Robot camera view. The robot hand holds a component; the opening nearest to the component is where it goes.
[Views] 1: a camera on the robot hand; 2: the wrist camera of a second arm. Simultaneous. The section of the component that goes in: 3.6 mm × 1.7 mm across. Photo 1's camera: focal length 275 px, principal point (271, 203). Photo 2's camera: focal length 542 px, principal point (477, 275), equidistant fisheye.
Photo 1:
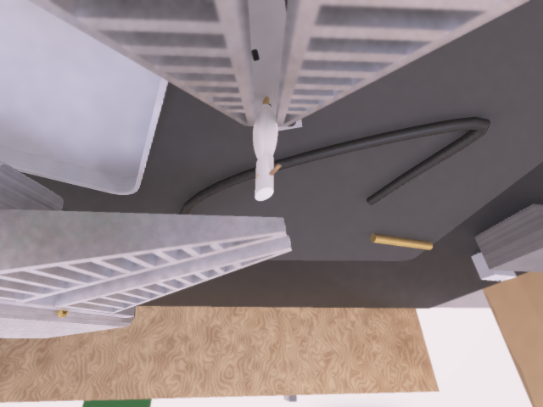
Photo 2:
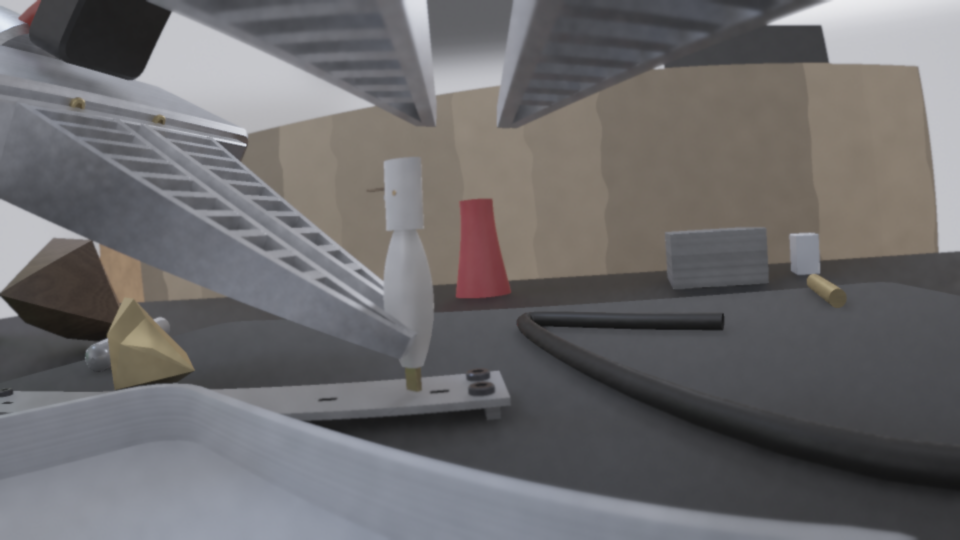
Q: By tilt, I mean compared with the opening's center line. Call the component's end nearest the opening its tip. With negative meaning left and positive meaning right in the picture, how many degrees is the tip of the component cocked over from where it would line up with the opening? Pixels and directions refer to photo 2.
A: -2°
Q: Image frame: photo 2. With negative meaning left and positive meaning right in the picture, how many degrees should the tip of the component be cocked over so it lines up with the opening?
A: 2°
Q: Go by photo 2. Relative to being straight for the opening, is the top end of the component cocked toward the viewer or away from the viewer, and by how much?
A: Toward the viewer, 2°
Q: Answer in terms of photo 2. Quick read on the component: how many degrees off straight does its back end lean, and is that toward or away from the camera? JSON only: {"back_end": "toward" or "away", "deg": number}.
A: {"back_end": "toward", "deg": 2}
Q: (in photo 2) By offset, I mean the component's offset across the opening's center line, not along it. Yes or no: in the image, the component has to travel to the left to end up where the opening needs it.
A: No
